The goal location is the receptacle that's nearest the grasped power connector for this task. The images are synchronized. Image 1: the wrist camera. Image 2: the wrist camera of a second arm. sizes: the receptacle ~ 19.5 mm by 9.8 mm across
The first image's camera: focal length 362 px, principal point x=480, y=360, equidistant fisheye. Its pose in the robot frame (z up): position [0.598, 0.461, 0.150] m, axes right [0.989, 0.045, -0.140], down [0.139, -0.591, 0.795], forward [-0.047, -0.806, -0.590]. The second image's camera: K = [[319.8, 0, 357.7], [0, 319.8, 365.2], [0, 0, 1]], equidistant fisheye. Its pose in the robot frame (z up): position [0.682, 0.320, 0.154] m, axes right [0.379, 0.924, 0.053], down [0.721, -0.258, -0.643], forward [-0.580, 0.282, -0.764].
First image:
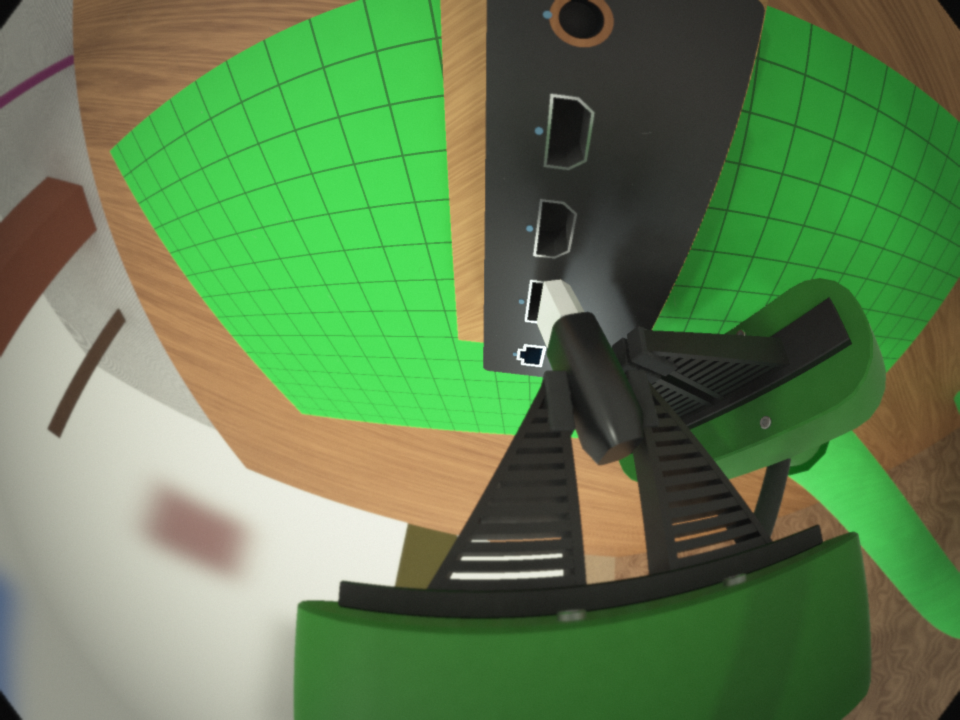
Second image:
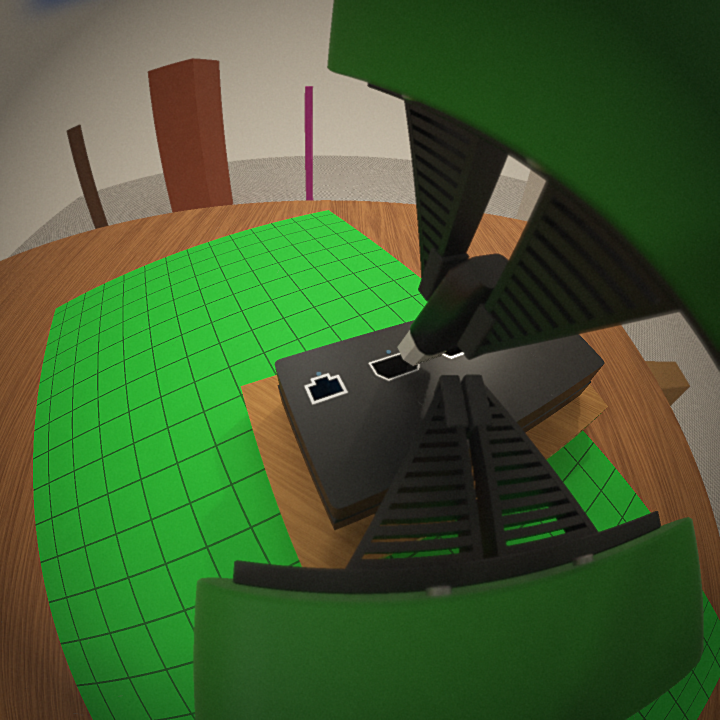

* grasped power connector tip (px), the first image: x=553, y=301
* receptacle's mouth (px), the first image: x=542, y=303
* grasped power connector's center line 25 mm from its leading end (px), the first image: x=581, y=361
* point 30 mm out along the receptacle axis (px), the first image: x=539, y=371
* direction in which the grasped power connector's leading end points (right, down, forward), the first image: [-0.21, -0.79, 0.58]
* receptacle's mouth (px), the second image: x=397, y=365
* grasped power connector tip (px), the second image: x=422, y=351
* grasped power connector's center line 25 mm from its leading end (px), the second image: x=449, y=321
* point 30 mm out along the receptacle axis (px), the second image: x=409, y=308
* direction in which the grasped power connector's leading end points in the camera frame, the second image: [-0.19, 0.36, 0.91]
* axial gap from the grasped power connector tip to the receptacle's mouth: 7.6 mm
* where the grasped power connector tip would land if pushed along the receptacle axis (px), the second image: x=418, y=363
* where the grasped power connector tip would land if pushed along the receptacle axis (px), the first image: x=553, y=286
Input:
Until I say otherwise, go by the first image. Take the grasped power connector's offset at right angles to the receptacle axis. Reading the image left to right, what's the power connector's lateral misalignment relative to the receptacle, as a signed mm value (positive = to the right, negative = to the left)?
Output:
+3.6 mm
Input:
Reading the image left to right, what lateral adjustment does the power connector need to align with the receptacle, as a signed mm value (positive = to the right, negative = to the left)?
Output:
-3.6 mm
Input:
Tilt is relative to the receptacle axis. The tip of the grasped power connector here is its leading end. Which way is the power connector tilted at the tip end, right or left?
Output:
Left
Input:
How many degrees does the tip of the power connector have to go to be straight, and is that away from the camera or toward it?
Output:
3°, away from the camera
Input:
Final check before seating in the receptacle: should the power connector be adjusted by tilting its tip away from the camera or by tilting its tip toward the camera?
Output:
It should be adjusted by tilting its tip 3° away from the camera.
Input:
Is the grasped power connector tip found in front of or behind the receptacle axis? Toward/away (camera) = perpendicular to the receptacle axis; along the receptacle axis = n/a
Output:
in front
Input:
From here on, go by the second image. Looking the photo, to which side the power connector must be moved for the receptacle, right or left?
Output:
Left
